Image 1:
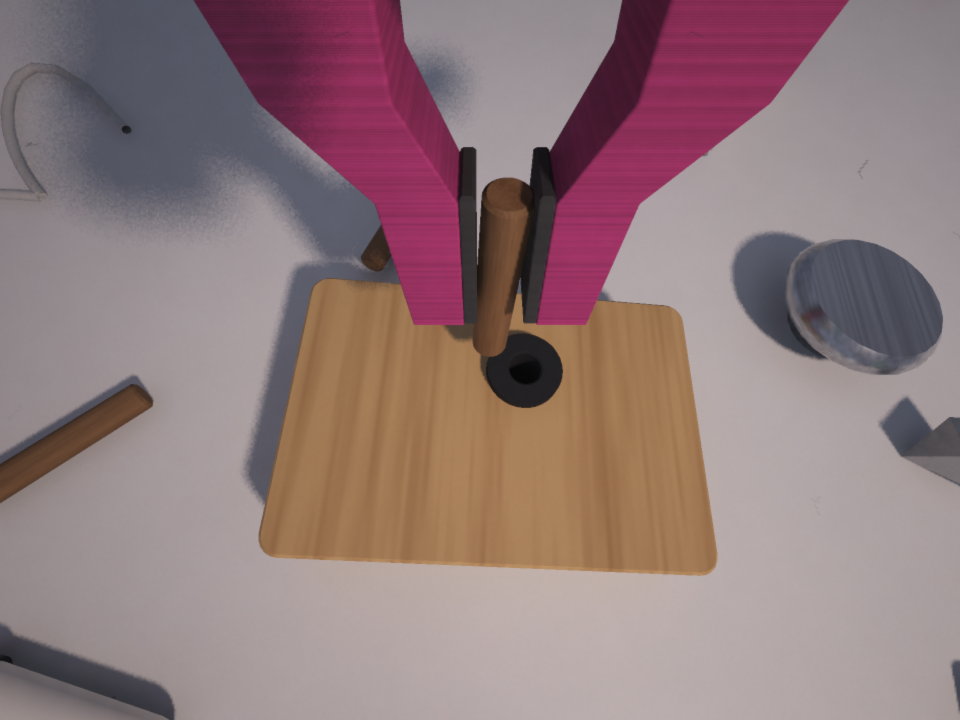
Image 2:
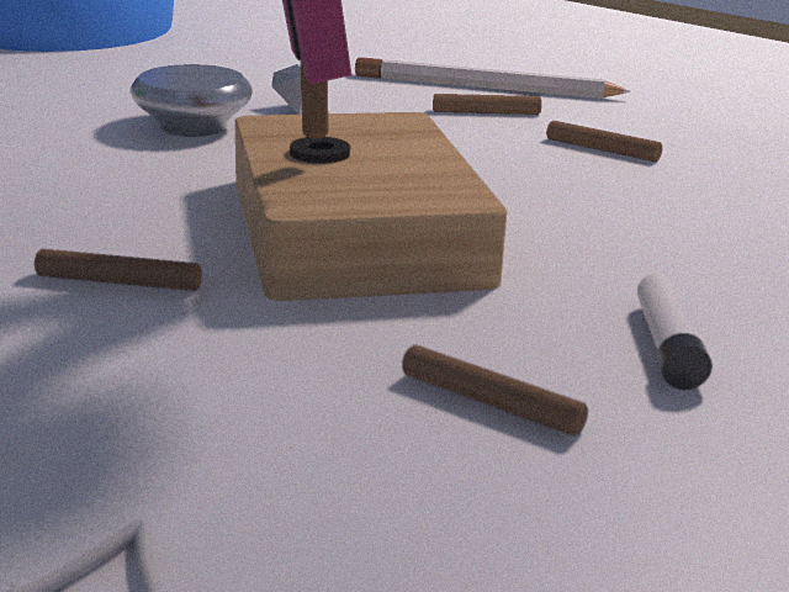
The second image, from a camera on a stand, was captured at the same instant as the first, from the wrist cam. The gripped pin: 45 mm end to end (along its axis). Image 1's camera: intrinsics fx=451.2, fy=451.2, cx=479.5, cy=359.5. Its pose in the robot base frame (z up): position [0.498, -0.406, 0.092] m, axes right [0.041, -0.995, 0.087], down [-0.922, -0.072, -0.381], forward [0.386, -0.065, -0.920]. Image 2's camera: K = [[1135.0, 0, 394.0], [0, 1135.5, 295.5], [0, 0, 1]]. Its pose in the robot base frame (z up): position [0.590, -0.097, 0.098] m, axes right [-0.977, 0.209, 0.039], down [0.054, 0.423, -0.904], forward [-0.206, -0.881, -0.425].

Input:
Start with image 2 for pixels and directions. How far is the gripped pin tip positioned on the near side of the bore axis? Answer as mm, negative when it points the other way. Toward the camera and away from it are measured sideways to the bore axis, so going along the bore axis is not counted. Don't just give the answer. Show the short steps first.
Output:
Image 2: tip at (315, 134), bore at (320, 145)
Image 1: tip at (489, 342), bore at (525, 367)
Let g be the gap along the axis, d the offset away from image 2's camera, and s the offset to the right in image 2
s ≈ -1.4 mm
In image 2 it looks 3.1 mm out along the axis: 0.95 g + 0.3 d = 3.1
In image 1 it looks -9.8 mm across the axis (right is positive): 0.97 d + 0.26 s = -9.8
Solving: g = 6.3 mm, d = -9.7 mm
Answer: 9.7
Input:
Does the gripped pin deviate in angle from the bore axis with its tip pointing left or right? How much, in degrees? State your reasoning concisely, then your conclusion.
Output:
Tip at (315, 134)
10 mm back along its center line: (314, 101)
If it were straight, that would be at (315, 101)
The difference has a component of 1.1 px left
At about 3.47 px/mm, that's 1.1 / 3.47 = 0.3 mm
Its back end leans asin(0.3 / 10) = 2° that way, so its tip points right
Answer: Right, 2°
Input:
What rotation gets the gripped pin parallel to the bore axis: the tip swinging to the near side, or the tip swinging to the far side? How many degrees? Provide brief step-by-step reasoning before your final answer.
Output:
If it were straight, the gripped pin would be seen about 73° from end-on
It's seen about 70° from end-on
Its back end leans 73 - 70 = 3° to the near side, so its tip points to the far side
Answer: Near side, 3°
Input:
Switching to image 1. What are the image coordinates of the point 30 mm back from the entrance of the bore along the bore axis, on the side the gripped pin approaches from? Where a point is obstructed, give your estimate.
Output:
(555, 306)
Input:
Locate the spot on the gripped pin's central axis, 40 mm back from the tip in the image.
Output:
(506, 219)
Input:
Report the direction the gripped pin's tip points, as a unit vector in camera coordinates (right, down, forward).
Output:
[-0.04, 0.42, 0.91]
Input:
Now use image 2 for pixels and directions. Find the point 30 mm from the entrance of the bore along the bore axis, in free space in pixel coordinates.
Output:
(321, 46)
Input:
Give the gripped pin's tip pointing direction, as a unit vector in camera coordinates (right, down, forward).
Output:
[-0.01, 0.88, 0.47]
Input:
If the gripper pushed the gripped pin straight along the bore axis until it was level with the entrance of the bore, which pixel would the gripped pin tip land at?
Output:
(315, 155)
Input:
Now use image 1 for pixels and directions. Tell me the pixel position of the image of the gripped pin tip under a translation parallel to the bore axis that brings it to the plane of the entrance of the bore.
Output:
(486, 353)
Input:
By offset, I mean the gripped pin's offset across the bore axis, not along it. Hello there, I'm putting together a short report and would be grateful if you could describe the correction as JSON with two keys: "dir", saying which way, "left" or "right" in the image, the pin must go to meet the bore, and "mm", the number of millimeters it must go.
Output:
{"dir": "right", "mm": 9.9}
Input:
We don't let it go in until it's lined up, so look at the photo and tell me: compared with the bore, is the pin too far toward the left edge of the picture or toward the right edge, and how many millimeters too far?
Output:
Toward the left edge, 9.9 mm
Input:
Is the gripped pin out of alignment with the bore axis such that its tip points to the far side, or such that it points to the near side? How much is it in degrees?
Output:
Near side, 1°
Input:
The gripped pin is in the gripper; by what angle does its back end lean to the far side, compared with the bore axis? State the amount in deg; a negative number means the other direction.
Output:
1
